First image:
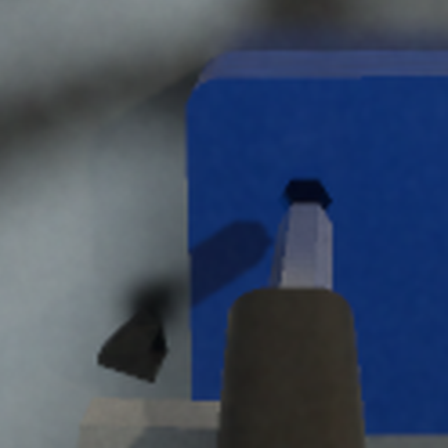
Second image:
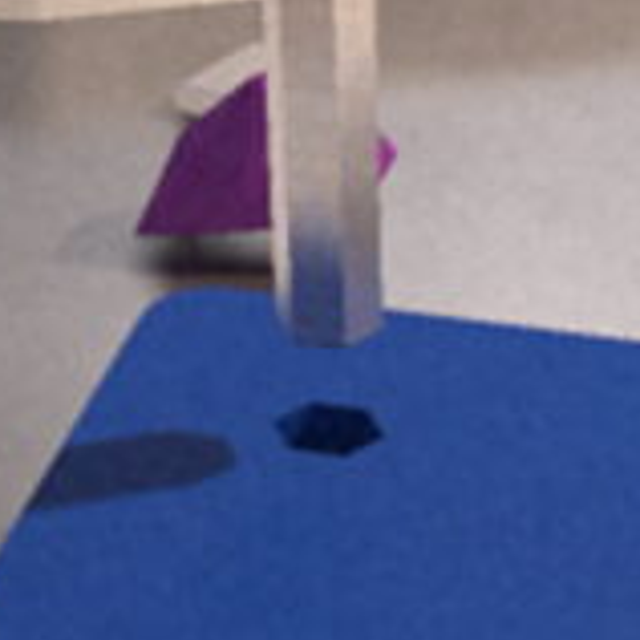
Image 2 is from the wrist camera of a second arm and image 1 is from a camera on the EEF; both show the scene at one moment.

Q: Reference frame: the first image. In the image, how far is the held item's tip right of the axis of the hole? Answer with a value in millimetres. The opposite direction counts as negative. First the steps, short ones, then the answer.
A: Tip at [305, 224], hole at [305, 200]
Gap along the axis ≈ 10.8 mm
Pushed straight in, it lands at [305, 202]
Its miss has a component of 0.3 px right
Scale that way ≈ 5.16 px/mm
Offset = 0.3 / 5.16 = 0.1 mm
Answer: +0.1
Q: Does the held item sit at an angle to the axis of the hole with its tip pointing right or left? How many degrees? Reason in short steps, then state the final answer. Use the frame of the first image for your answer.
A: Tip at [305, 224]
20 mm back along its center line: [301, 274]
If it were straight, that would be at [306, 274]
The difference has a component of 5.5 px left
At about 6.29 px/mm, that's 5.5 / 6.29 = 0.9 mm
Its rear end leans asin(0.9 / 20) = 3° that way, so its tip points right
Answer: Right, 3°
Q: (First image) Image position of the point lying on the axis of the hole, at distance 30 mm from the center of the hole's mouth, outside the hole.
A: [306, 270]
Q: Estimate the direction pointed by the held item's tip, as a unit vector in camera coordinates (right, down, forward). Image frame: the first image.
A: [0.05, -0.15, 0.99]
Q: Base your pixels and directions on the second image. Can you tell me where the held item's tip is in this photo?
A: [329, 328]
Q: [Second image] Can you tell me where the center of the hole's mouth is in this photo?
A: [328, 429]
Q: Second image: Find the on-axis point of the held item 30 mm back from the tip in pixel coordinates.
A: [319, 27]
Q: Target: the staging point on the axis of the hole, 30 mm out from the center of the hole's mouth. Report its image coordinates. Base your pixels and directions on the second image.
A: [332, 137]
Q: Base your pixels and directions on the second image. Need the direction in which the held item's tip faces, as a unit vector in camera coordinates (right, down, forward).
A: [0.11, 0.90, 0.42]
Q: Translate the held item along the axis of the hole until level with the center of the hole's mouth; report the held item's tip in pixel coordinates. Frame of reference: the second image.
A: [328, 430]
